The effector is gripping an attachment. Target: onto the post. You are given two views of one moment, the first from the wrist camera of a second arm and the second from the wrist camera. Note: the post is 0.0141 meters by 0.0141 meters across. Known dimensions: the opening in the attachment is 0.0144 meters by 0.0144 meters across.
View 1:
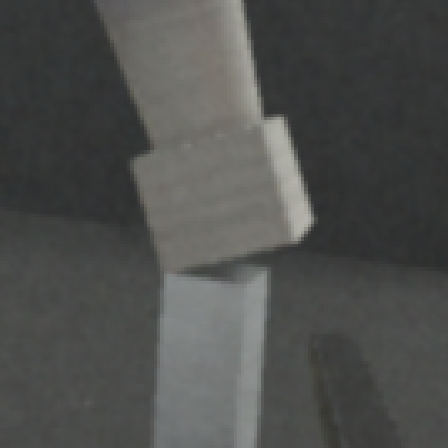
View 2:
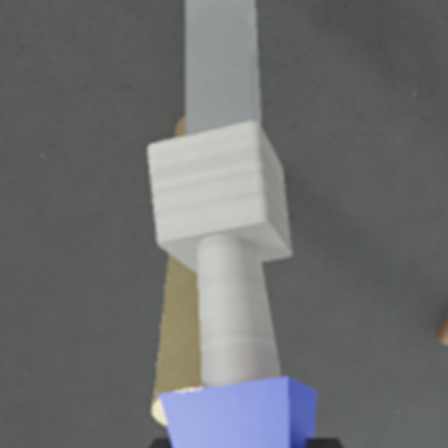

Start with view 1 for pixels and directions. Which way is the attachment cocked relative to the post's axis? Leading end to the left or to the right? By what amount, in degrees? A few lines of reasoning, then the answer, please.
Leading end at (240,247)
30 mm back along its center line: (191,76)
If it were straight, that would be at (252,70)
The difference has a component of 60.9 px to the left
At about 5.97 px/mm, that's 60.9 / 5.97 = 10.2 mm
Its rear end leans asin(10.2 / 30) = 20° that way, so its leading end points to the right
Answer: Right, 20 deg
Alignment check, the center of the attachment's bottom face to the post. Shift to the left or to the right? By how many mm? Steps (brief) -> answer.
Leading end at (240,247), post at (217,270)
Gap along the axis ≈ 4.3 mm
Pushed straight on, it lands at (238,272)
Its miss has a component of 21.6 px to the right
Scale that way ≈ 5.96 px/mm
Offset = 21.6 / 5.96 = 3.6 mm
Answer: Left, 3.6 mm
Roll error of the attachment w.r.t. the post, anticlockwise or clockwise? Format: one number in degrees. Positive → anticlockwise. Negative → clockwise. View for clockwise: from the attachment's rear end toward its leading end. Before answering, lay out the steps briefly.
Across its leading end, its midline runs from (176,263) to (306,231)
Matched to the post, that would run from (178,261) to (305,232)
So it's rolled about 6° anticlockwise
Answer: 6
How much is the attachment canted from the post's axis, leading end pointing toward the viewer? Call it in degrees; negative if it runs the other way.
5
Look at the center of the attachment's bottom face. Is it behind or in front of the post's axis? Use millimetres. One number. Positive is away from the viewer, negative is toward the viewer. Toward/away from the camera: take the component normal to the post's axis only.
-0.1
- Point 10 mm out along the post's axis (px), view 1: (221,212)
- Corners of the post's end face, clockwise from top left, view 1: (164,272), (190,256), (268,268), (245,285)
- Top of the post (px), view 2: (226,154)
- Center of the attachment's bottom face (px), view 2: (218,158)
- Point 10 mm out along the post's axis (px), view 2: (227,191)
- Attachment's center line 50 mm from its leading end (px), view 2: (244,395)
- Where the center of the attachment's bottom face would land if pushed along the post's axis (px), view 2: (218,142)
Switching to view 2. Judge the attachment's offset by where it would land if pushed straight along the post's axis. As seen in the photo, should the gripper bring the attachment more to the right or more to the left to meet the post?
It should bring it more to the right.
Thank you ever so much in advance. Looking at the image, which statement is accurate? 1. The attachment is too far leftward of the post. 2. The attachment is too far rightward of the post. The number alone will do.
1
